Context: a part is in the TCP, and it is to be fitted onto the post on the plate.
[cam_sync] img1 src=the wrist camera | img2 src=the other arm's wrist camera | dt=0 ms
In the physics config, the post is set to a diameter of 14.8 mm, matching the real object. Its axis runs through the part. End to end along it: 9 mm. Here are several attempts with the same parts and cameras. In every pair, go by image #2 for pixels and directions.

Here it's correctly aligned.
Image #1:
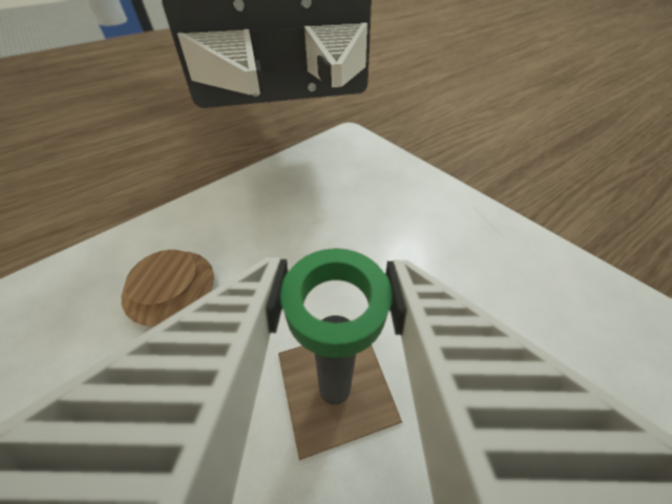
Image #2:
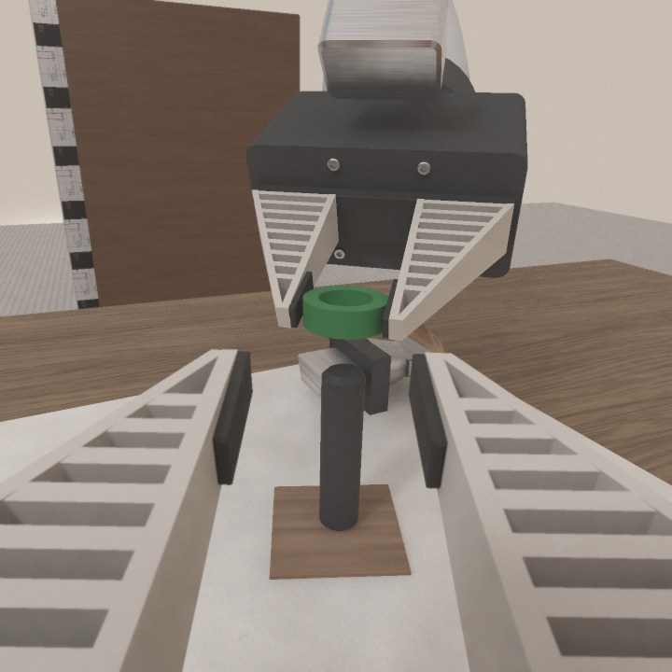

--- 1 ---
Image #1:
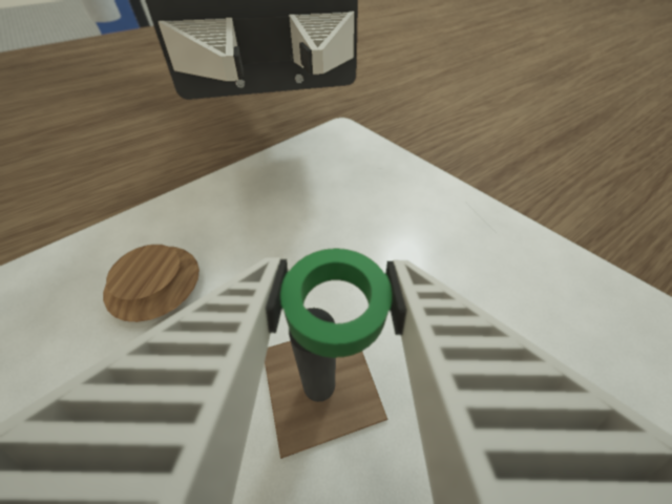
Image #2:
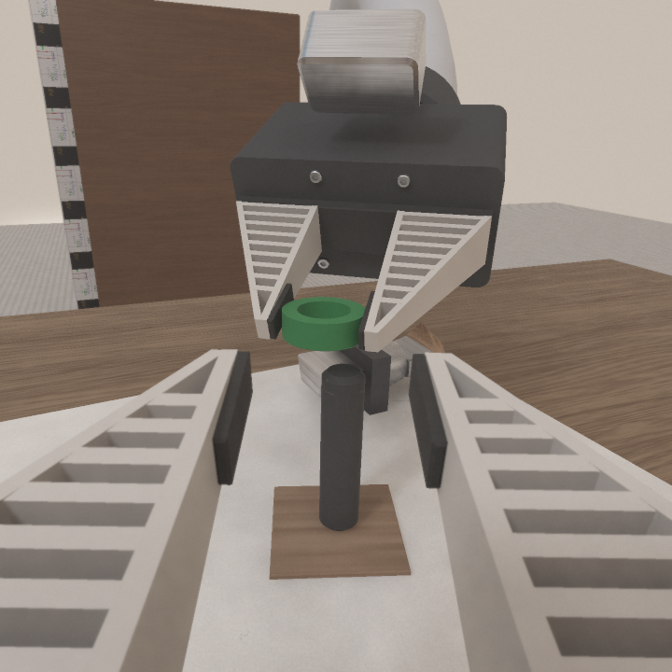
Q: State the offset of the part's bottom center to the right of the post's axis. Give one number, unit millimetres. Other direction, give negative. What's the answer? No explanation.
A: -6.9
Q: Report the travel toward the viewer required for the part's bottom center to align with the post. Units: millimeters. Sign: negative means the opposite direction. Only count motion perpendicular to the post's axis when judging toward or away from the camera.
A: 1.8

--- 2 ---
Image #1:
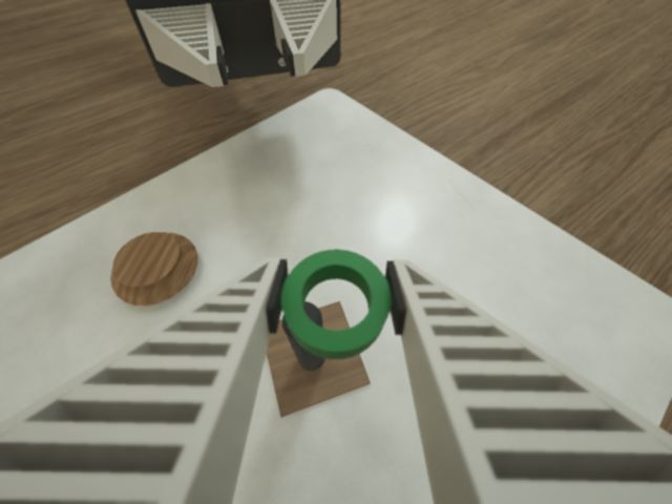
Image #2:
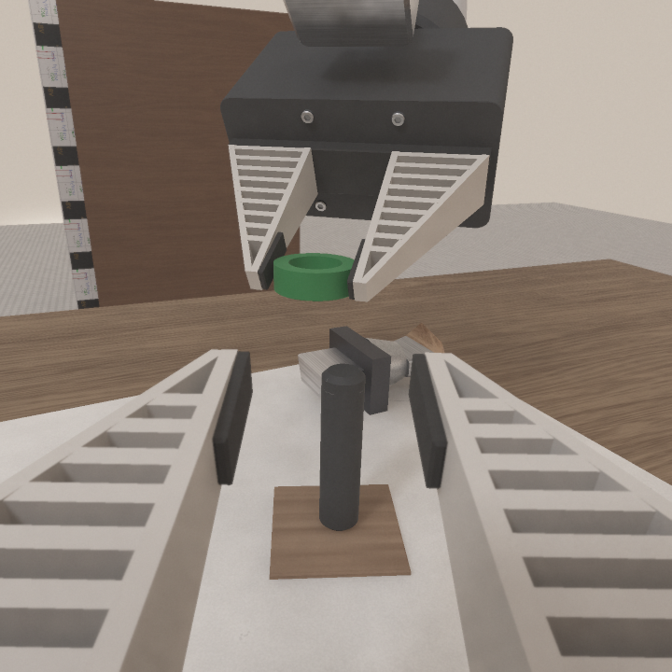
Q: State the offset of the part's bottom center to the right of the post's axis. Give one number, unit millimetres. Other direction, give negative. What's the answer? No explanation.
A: -10.1
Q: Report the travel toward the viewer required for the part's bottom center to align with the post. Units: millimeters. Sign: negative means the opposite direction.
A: 8.8

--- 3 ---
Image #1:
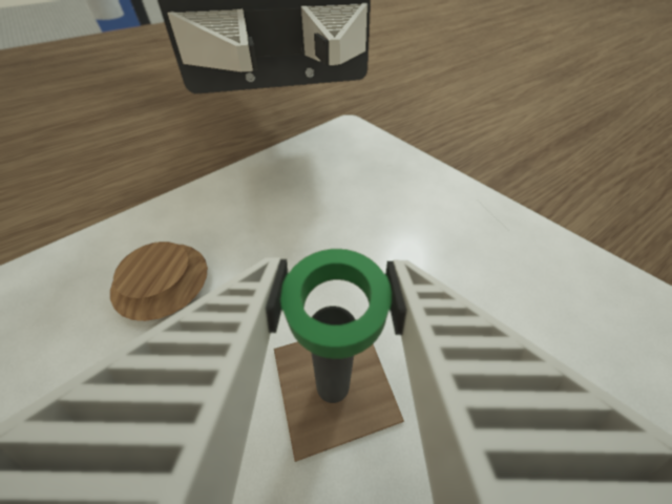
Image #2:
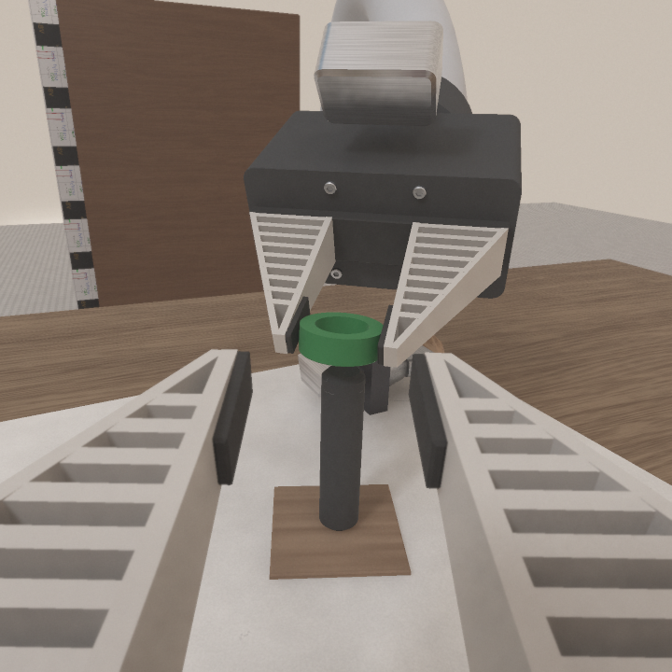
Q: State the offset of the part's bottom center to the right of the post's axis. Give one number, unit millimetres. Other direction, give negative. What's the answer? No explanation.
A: -1.3
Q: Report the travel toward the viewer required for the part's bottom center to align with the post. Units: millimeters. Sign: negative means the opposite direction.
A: -1.1
